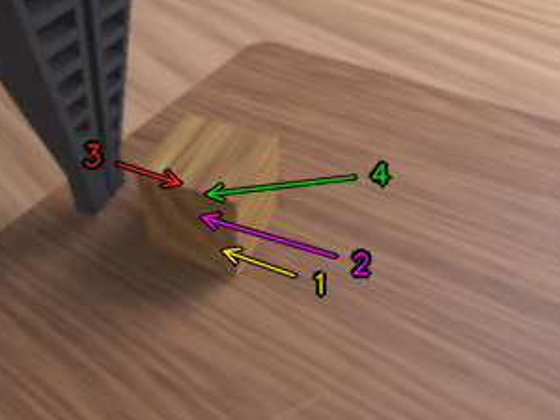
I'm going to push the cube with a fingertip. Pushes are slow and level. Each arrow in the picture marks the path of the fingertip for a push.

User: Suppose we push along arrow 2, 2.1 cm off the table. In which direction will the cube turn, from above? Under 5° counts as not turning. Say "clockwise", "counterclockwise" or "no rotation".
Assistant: clockwise
